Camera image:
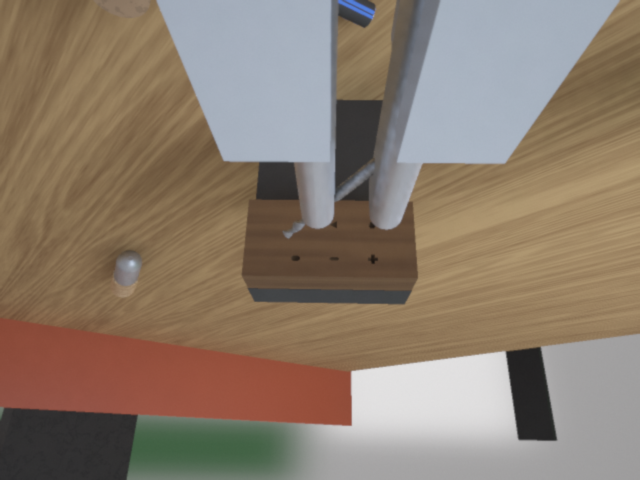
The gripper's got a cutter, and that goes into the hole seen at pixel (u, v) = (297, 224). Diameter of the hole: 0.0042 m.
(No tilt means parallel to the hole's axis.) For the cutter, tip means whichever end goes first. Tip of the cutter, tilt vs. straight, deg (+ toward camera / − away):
-7°
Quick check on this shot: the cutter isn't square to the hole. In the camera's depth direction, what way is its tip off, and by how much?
Away from the camera, 7°
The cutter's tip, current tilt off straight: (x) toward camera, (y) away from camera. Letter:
y
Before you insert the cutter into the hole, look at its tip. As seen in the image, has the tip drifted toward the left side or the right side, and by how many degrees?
The left side, 31 degrees
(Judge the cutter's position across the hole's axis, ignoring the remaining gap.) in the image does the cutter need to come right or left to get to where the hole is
right
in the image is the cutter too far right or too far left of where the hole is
too far left
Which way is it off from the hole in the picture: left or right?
Left
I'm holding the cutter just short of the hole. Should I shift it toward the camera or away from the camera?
I should shift it away from the camera.
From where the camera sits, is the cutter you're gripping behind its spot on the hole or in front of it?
In front
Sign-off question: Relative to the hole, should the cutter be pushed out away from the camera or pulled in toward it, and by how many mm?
Out away from the camera, 24.4 mm
